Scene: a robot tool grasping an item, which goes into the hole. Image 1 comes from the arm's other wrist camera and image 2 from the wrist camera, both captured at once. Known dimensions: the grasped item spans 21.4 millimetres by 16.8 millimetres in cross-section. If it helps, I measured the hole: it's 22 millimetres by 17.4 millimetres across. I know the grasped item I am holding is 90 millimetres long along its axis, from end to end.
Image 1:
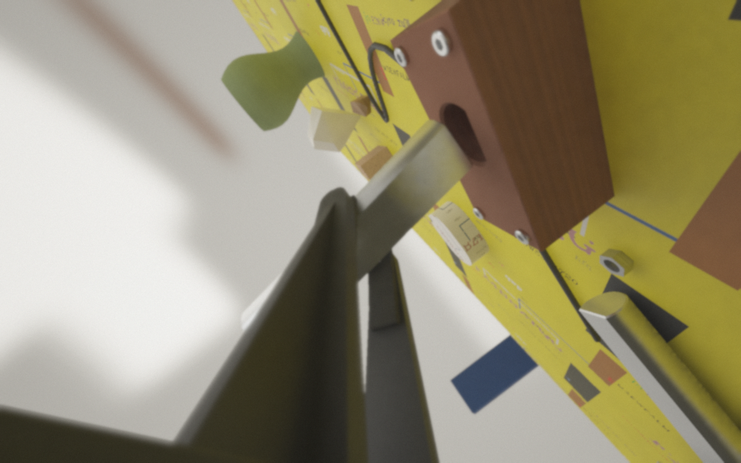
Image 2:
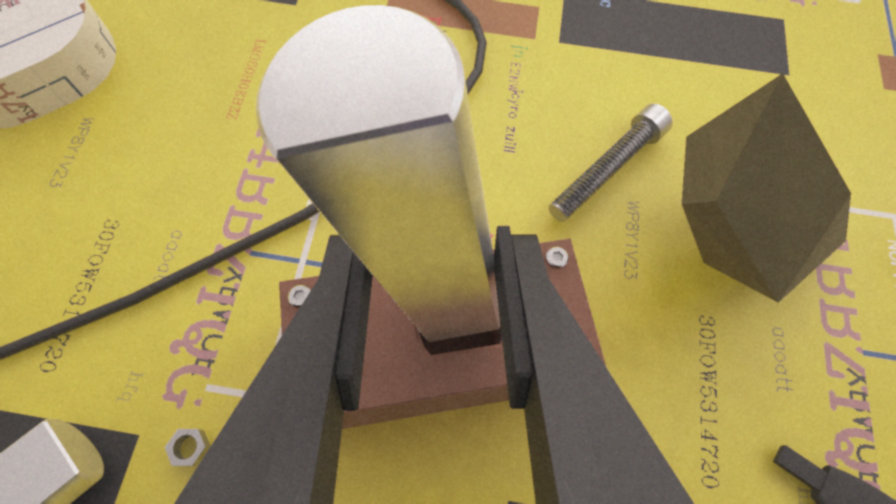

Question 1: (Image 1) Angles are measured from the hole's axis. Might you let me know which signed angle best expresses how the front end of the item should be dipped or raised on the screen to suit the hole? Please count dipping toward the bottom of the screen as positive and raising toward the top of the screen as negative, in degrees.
+9°
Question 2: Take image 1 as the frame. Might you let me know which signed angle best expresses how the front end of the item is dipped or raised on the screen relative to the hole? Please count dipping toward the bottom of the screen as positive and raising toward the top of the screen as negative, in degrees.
-9°
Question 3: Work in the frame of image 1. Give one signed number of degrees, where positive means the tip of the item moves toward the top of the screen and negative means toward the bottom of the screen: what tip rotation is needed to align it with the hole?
-9
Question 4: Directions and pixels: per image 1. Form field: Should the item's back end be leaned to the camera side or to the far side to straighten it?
The back end should be leaned 3° to the camera side.
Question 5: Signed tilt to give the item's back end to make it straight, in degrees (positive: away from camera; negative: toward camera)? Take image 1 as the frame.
-3°
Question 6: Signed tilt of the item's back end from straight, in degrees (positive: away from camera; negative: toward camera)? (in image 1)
+3°
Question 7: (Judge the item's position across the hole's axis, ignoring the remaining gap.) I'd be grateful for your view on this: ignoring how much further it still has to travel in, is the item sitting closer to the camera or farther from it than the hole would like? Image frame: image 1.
farther
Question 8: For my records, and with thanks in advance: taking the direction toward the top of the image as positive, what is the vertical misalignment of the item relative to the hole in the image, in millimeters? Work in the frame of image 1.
+0.7 mm
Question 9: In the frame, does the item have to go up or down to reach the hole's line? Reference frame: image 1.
It has to go down in the frame.
